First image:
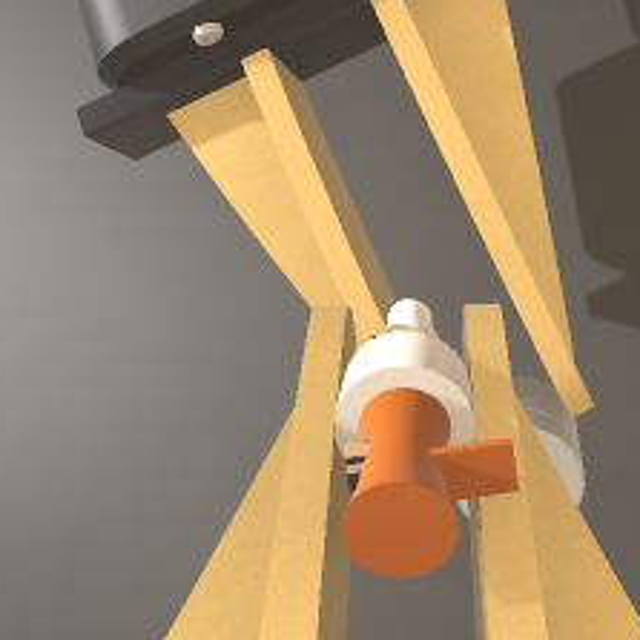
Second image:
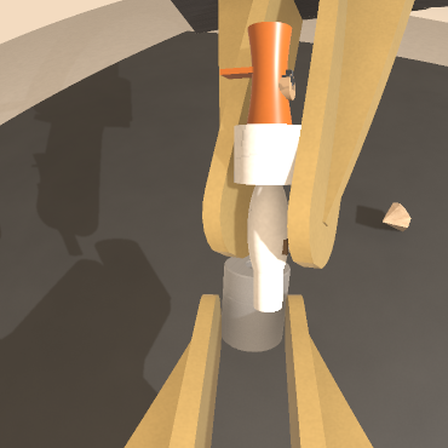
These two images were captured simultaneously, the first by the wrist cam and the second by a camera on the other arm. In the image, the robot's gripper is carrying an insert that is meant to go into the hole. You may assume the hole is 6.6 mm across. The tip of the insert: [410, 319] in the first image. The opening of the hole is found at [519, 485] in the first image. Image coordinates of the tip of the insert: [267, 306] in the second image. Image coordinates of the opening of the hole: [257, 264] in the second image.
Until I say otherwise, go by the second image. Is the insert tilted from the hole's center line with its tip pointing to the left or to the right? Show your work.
Tip at [267, 306]
50 mm back along its center line: [269, 53]
If it were straight, that would be at [290, 49]
The difference has a component of 20.8 px to the left
At about 5.35 px/mm, that's 20.8 / 5.35 = 3.9 mm
Its back end leans asin(3.9 / 50) = 4° that way, so its tip points to the right
Answer: Right
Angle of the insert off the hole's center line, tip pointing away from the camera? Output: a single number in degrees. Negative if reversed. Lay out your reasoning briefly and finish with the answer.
Tip at [267, 306]
50 mm back along its center line: [269, 53]
If it were straight, that would be at [290, 49]
The difference has a component of 4.0 px further from the camera
At about 0.97 px/mm, that's 4.0 / 0.97 = 4.1 mm
Its back end leans asin(4.1 / 50) = 5° that way, so its tip points nearer to the camera
Answer: -5
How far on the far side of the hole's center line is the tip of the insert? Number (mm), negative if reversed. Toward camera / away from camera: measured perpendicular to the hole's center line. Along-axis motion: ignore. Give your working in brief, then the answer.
The second image: tip at [267, 306], hole at [257, 264]
The first image: tip at [410, 319], hole at [519, 485]
Let g be the gap along the axis, d the offset away from the second image's camera, and s the offset to the right in the second image
s ≈ 3.3 mm
In the second image it looks -8.4 mm out along the axis: 0.92 g + 0.38 d - 0.01 s = -8.4
In the first image it looks -22.2 mm out along the axis: 0.43 g + 0.83 d + 0.35 s = -22.2
Solving: g = 3.2 mm, d = -29.8 mm
Answer: -29.8
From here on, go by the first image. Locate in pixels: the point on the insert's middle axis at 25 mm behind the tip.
[406, 388]
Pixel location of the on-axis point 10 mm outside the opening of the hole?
[519, 517]
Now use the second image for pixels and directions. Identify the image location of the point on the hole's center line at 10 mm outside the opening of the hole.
[260, 230]
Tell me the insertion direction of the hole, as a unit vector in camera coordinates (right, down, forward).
[-0.08, 0.99, 0.10]
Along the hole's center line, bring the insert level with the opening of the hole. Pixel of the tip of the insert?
[266, 319]
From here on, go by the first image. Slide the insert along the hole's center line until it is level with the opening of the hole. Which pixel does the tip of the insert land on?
[413, 313]
